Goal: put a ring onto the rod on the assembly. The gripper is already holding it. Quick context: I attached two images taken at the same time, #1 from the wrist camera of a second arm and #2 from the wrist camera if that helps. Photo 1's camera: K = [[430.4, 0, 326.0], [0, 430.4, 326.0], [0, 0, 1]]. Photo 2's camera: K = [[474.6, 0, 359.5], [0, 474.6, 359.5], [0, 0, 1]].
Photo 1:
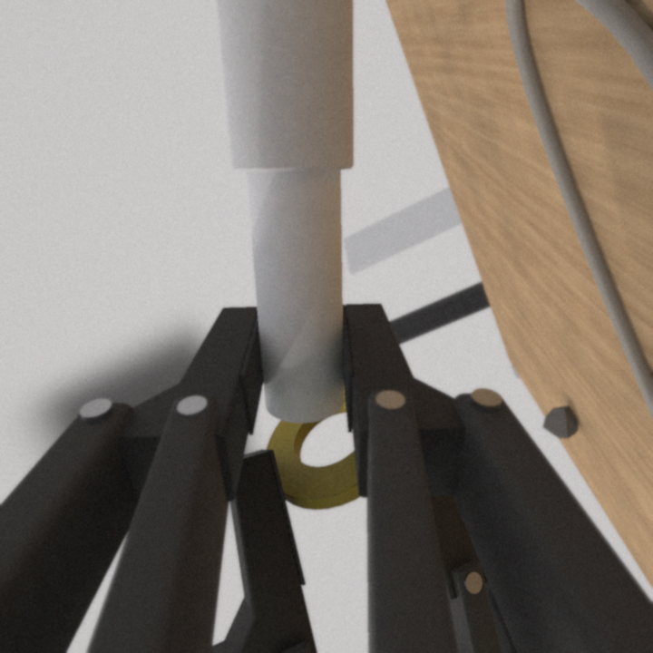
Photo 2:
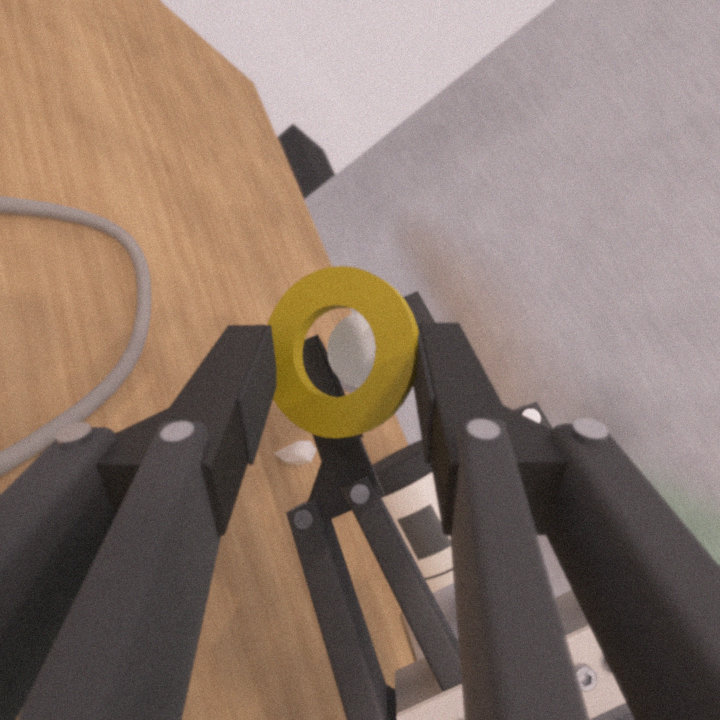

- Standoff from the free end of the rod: 10.0 mm
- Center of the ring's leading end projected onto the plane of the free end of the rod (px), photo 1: (328, 398)
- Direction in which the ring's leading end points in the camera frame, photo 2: [0.42, 0.06, 0.90]
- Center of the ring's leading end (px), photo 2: (340, 352)
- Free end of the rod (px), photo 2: (365, 350)

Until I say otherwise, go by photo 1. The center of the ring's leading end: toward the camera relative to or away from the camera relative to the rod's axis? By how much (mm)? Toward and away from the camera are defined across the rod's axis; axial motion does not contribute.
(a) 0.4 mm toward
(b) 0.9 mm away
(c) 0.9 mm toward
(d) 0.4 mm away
b
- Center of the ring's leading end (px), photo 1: (329, 432)
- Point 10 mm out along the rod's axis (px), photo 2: (366, 346)
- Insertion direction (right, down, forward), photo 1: [-0.02, -0.94, -0.35]

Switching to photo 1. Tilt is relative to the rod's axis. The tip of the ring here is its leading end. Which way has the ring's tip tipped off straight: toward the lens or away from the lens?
Toward the lens, by 11°.

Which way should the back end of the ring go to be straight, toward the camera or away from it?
Toward the camera, by 11°.
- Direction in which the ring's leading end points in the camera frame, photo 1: [-0.41, -0.77, -0.48]

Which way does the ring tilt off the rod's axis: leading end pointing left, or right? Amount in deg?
Left, 23°

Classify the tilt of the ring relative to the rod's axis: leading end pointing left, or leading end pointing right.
Left
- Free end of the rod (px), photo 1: (304, 401)
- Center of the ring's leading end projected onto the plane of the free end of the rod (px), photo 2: (342, 355)
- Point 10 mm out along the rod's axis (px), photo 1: (306, 435)

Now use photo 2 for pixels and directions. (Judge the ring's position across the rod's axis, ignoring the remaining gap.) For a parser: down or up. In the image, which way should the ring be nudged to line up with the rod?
up

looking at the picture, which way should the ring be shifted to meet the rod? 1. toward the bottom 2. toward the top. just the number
2
